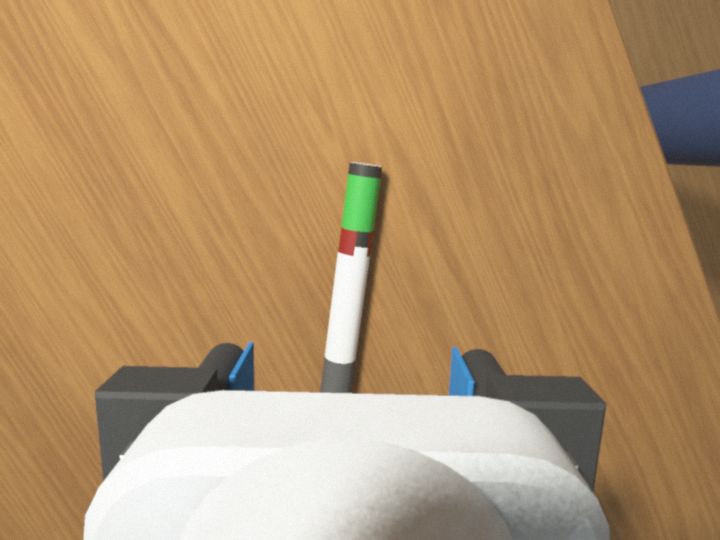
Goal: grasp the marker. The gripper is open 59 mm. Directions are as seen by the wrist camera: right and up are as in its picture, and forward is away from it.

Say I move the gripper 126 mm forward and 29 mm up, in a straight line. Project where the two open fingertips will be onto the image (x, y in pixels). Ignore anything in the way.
(301, 272) and (408, 275)

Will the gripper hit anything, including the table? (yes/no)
yes

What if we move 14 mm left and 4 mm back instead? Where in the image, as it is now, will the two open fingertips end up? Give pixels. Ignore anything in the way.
(203, 375) and (403, 380)

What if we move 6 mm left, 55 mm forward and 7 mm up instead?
(268, 329) and (413, 333)
